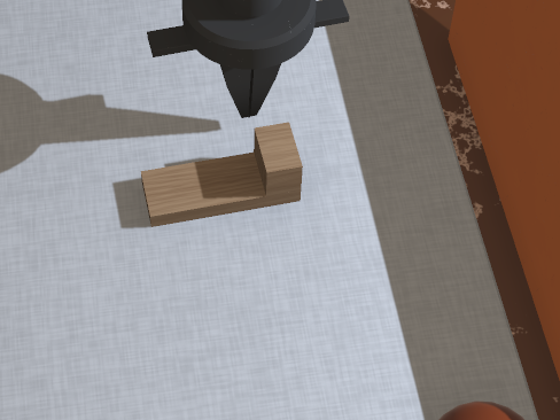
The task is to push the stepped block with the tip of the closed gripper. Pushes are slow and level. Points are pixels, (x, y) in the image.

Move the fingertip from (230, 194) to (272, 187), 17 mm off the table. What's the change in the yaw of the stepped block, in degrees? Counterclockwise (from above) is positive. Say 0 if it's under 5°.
8
